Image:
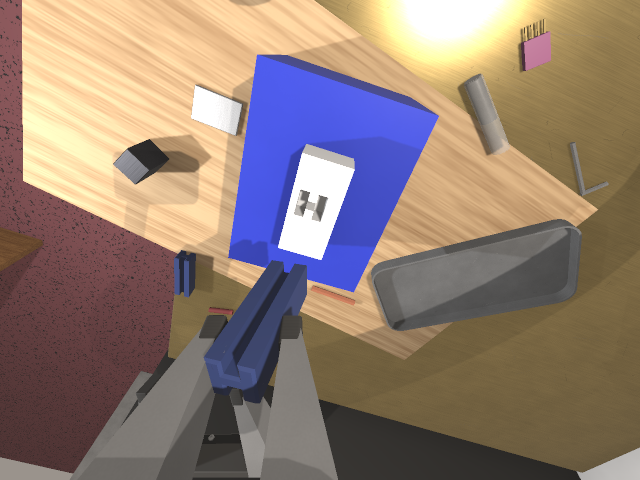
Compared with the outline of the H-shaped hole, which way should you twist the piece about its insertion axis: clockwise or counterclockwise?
Twist it clockwise.
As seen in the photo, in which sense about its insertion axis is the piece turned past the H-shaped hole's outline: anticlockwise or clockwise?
anticlockwise
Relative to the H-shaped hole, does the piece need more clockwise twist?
Yes.
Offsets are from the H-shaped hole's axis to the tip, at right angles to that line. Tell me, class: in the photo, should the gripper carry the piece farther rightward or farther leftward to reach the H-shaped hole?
It should carry it farther rightward.
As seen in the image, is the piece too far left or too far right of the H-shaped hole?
Too far left
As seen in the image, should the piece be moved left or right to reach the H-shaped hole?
Right
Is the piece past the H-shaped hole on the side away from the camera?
Yes
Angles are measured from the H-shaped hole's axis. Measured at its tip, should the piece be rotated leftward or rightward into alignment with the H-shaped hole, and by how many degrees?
Leftward, 9°
